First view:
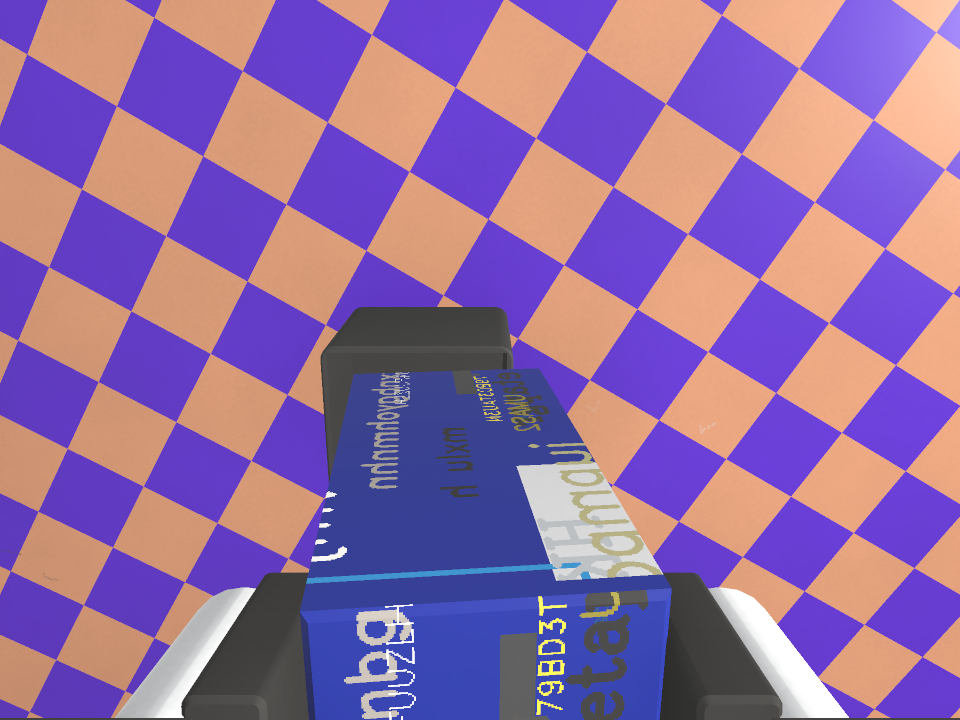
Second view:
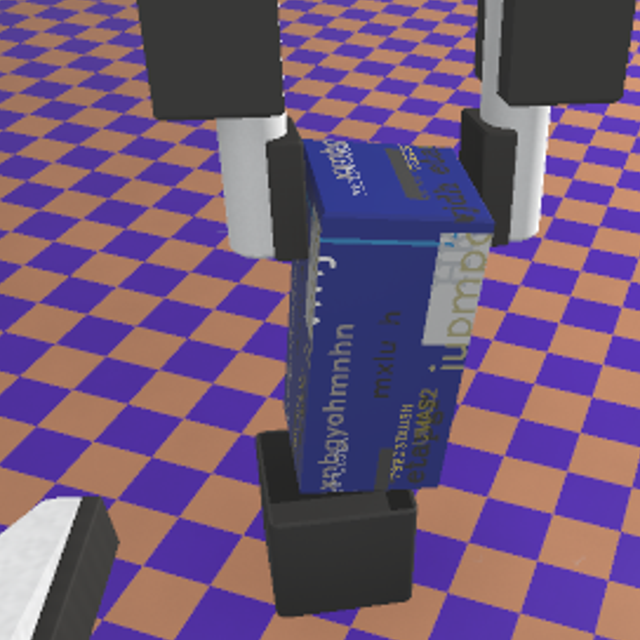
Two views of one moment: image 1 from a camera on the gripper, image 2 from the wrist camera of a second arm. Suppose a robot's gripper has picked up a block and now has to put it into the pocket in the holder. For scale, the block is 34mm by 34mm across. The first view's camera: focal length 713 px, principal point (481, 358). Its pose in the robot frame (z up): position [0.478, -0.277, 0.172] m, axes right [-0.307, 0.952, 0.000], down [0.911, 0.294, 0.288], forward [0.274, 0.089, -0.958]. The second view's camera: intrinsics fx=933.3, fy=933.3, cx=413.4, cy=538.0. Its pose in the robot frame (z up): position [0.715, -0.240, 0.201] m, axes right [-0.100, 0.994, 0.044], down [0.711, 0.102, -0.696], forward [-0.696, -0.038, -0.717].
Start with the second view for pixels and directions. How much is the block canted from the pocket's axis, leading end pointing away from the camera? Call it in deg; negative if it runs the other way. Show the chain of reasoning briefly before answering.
Leading end at (358, 447)
50 mm back along its center line: (381, 269)
If it were straight, that would be at (358, 270)
The difference has a component of 2.4 px away from the camera
At about 2.4 px/mm, that's 2.4 / 2.4 = 1.0 mm
Its tail end leans asin(1.0 / 50) = 1° that way, so its leading end points towards the camera
Final answer: -1

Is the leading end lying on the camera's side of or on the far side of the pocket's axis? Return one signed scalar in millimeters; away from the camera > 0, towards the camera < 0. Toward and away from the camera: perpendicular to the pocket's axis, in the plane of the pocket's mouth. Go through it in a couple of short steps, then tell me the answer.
The second view: leading end at (358, 447), pocket at (333, 469)
The first view: leading end at (448, 454), pocket at (418, 436)
Let g be the gap along the axis, d the offset away from the second view's camera, and s the offset to the right in the second view
s ≈ 6.3 mm
In the second view it looks 5.4 mm out along the axis: 0.75 g + 0.66 d - 0.01 s = 5.4
In the first view it looks 2.2 mm out along the axis: 0.4 g - 0.91 d - 0.06 s = 2.2
Solving: g = 7.0 mm, d = 0.3 mm
Final answer: +0.3

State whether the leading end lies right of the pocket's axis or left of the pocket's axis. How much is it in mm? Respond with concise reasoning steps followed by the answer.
Leading end at (358, 447), pocket at (333, 469)
Gap along the axis ≈ 7.1 mm
Pushed straight in, it lands at (358, 468)
Its miss has a component of 24.5 px right
Scale that way ≈ 3.86 px/mm
Offset = 24.5 / 3.86 = 6.3 mm
Final answer: Right, 6.3 mm

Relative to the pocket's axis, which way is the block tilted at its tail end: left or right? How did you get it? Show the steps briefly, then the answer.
Leading end at (358, 447)
50 mm back along its center line: (381, 269)
If it were straight, that would be at (358, 270)
The difference has a component of 23.2 px right
At about 4.62 px/mm, that's 23.2 / 4.62 = 5.0 mm
Its tail end leans asin(5.0 / 50) = 6° that way, so its leading end points left
Final answer: Right

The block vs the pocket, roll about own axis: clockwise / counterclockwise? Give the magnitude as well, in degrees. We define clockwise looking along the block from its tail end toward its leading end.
0 degrees
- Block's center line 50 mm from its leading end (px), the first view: (471, 620)
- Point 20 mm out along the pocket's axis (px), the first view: (409, 481)
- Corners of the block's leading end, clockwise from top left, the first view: (358, 376), (534, 371), (531, 526), (366, 534)
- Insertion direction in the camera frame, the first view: [0.00, -0.29, 0.96]
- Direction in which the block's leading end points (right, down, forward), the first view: [-0.10, -0.28, 0.95]
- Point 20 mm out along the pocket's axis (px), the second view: (332, 408)
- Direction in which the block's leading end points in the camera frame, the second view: [-0.14, 0.71, 0.69]
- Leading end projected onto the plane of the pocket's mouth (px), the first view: (450, 439)
